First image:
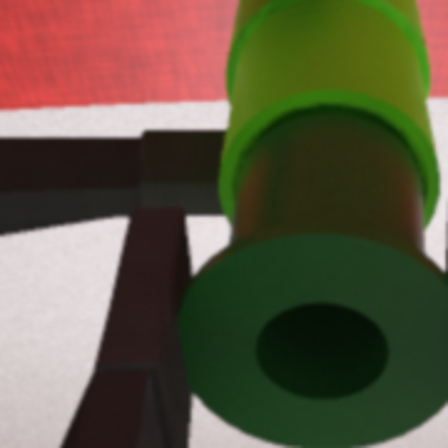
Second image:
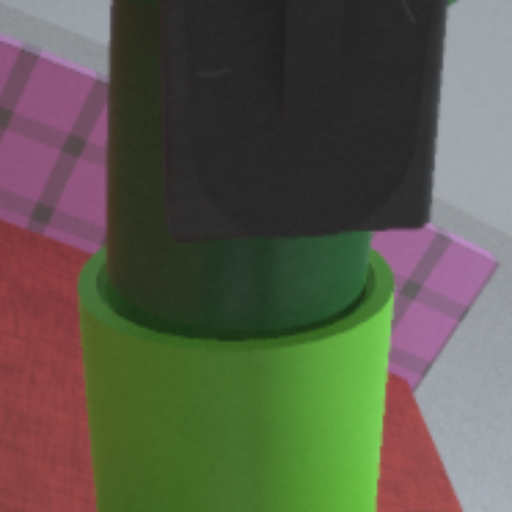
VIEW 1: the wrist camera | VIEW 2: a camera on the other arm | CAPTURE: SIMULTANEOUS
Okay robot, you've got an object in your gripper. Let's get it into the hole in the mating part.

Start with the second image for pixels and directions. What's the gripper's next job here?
Swing the object's tail end 3° left and 2° away from the camera, pivoting on its leading end. Then slide it straight in.
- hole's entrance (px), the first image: (330, 189)
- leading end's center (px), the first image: (330, 193)
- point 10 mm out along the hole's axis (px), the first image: (331, 236)
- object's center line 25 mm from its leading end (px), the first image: (322, 337)
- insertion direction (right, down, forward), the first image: [-0.11, -0.63, 0.77]
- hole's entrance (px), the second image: (236, 274)
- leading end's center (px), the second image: (236, 264)
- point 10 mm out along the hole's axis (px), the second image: (237, 162)
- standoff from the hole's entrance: 0.9 mm
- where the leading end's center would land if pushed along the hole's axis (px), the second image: (235, 274)
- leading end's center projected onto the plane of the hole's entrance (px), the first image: (329, 189)
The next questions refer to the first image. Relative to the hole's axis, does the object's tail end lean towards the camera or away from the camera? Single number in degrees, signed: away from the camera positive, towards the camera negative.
+3
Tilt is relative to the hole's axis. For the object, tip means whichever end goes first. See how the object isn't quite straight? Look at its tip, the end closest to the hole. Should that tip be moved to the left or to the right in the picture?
Left
